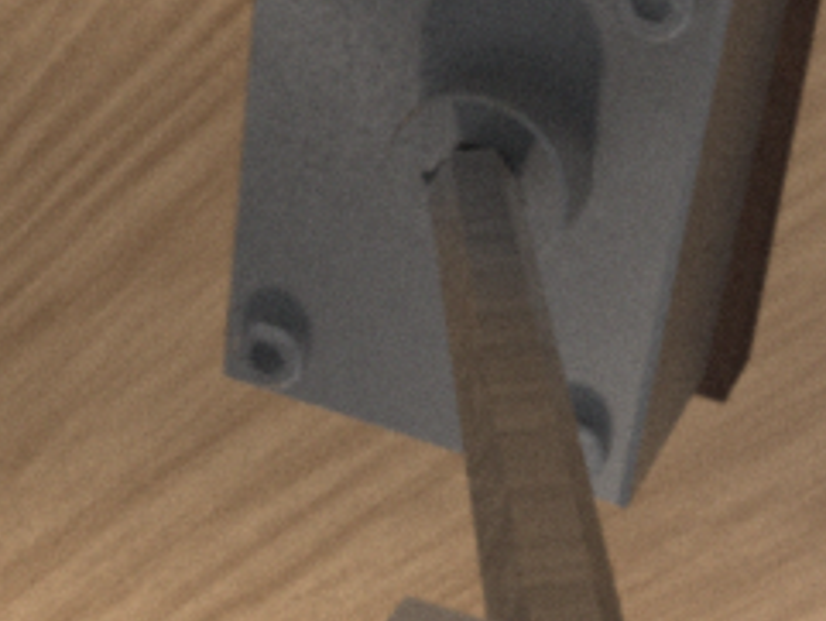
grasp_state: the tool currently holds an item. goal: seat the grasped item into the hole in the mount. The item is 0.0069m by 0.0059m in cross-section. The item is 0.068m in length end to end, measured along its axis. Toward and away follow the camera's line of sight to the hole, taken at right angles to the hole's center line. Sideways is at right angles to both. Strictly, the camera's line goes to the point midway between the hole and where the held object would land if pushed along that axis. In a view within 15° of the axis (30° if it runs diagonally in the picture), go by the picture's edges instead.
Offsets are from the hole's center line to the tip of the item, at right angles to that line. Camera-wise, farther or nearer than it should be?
Nearer

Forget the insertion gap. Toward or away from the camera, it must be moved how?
Away from the camera

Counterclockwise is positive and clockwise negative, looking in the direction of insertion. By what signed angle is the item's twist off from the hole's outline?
+7°

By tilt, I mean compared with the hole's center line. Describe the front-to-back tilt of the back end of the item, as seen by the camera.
Leaning toward the camera

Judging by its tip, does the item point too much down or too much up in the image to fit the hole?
up
